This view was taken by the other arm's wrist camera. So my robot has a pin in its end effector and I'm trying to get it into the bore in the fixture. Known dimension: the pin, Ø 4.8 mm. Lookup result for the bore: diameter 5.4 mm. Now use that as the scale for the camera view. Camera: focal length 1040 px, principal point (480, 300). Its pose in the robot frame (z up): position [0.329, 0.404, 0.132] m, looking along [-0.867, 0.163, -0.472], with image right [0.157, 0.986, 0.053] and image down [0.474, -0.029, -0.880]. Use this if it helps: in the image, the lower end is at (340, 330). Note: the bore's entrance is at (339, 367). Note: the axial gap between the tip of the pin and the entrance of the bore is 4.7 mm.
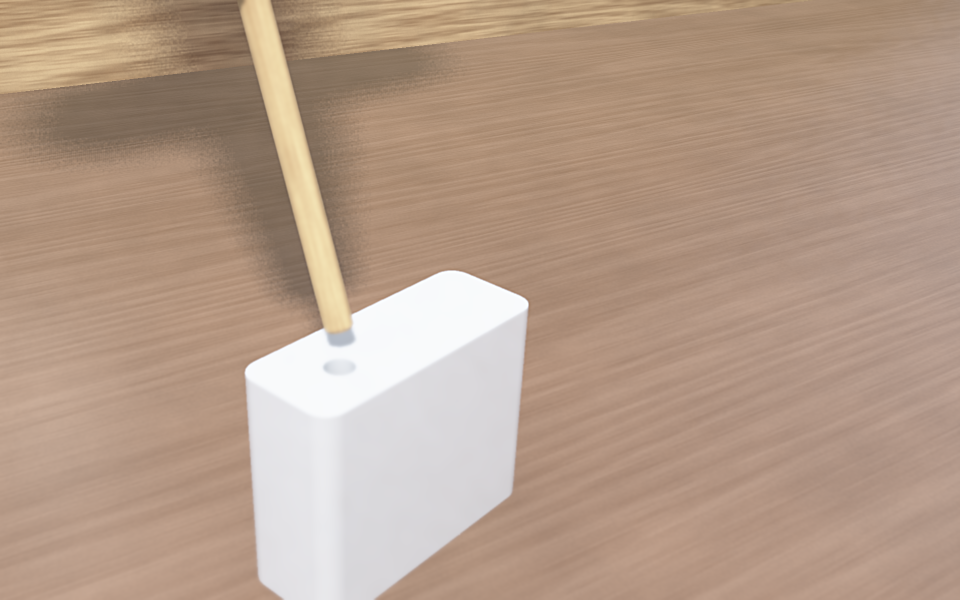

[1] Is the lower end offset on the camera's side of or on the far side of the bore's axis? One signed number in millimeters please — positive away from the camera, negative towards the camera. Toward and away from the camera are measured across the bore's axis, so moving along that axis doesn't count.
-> 3.7
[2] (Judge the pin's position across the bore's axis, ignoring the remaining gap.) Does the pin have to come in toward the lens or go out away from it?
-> in
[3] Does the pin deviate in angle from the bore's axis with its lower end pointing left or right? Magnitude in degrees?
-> right, 13 degrees
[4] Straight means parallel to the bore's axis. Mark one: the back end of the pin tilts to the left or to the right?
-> left
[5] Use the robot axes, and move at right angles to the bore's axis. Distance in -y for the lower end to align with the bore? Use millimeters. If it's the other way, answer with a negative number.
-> 0.3
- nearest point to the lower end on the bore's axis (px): (339, 342)
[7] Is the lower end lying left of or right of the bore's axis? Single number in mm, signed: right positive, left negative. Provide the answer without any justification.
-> 0.2
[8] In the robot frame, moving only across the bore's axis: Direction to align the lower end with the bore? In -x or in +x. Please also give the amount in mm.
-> +x, 3.7 mm
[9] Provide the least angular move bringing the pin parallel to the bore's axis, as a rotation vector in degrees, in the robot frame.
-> [-13, 17, 0]
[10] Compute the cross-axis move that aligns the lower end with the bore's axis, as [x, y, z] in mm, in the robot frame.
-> [3.7, -0.3, 0.0]
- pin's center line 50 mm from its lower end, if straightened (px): (336, 20)
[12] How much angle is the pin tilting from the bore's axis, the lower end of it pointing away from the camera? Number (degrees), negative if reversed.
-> -17
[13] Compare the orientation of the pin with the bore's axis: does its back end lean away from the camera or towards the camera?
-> away
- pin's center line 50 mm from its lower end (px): (258, 19)
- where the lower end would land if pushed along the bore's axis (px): (340, 355)
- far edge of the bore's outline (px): (339, 358)
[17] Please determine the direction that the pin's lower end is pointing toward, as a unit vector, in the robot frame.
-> [0.29, 0.22, -0.93]
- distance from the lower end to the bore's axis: 3.7 mm
